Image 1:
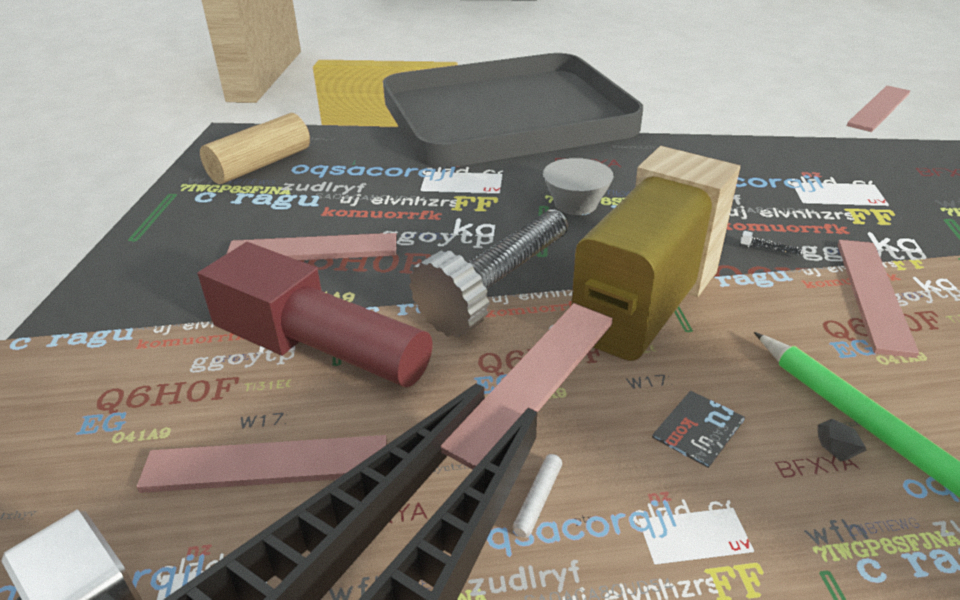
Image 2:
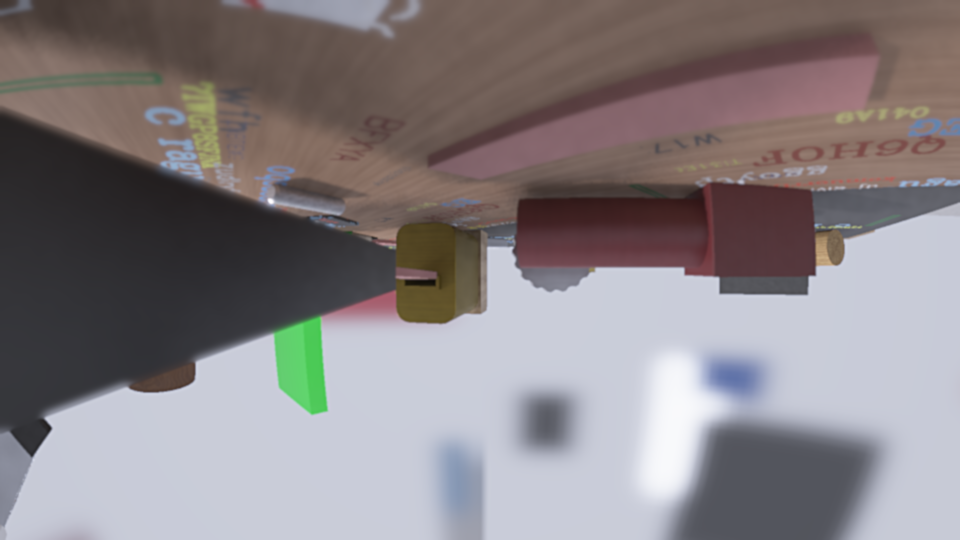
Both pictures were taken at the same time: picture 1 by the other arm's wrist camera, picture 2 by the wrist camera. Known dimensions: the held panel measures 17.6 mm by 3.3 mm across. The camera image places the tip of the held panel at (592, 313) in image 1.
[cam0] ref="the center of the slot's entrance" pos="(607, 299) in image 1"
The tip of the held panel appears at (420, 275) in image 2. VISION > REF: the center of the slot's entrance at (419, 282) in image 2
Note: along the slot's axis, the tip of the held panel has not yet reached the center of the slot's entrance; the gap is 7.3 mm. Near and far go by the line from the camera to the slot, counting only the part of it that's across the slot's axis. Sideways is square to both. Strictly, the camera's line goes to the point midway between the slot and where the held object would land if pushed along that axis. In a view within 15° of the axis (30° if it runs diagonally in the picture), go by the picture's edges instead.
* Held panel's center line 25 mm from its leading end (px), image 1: (561, 348)
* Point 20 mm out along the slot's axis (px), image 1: (585, 324)
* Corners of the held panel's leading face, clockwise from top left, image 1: (574, 303), (612, 318), (611, 324), (573, 309)
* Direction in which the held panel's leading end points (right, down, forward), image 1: [0.58, -0.53, 0.62]
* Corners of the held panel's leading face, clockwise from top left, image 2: (404, 272), (436, 272), (436, 278), (404, 278)
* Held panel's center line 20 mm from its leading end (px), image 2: (406, 274)
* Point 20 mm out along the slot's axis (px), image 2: (405, 283)
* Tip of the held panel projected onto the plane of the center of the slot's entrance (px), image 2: (424, 275)
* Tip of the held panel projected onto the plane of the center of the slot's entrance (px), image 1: (600, 304)
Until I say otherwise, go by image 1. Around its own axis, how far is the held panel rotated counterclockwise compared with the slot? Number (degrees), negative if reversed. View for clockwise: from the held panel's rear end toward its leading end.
0
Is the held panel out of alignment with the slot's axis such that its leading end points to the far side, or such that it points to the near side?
Near side
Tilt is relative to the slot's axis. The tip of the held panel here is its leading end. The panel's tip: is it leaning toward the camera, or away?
toward
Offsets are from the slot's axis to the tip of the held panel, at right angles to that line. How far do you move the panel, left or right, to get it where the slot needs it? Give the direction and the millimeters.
1 mm right
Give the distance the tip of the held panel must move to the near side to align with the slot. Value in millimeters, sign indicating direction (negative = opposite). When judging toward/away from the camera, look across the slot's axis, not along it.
5
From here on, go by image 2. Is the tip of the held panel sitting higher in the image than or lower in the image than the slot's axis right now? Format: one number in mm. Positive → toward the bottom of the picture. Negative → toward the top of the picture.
-4
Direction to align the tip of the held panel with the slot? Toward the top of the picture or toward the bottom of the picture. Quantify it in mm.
Down, 4 mm
